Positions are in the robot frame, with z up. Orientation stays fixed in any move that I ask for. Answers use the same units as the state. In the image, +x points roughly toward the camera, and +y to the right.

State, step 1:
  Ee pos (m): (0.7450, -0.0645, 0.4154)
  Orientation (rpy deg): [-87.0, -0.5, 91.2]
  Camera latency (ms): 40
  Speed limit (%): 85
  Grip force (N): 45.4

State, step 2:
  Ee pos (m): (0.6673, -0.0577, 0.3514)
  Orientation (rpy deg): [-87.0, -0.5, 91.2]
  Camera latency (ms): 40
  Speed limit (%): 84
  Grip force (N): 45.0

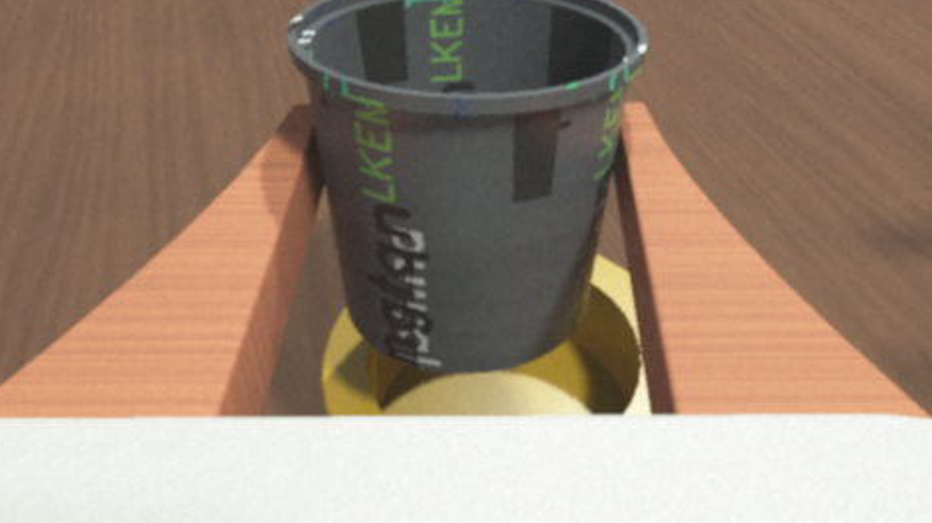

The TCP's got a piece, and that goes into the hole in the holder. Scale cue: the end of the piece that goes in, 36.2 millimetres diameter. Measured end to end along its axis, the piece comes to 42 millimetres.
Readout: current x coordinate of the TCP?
0.6673 m
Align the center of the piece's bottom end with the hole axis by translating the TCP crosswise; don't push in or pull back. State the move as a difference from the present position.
(0.0000, 0.0056, 0.0000)
